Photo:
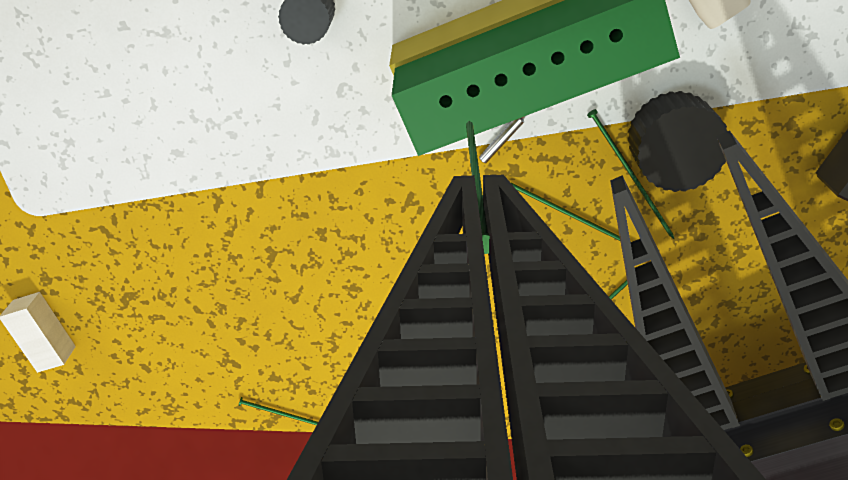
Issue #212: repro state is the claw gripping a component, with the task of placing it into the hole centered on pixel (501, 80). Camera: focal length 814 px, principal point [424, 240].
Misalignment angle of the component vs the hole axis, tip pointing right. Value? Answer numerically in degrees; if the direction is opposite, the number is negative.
0.0
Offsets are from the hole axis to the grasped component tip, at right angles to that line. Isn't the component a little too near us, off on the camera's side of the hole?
Yes
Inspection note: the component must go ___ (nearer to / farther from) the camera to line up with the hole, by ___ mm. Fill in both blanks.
Farther from, 4 mm
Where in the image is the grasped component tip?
[469, 121]
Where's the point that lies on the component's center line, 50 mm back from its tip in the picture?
[479, 201]
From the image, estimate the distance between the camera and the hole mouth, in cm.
26.2 cm
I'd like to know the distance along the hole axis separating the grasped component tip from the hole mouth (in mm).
41 mm
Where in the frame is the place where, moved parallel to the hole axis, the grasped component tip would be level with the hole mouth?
[463, 75]
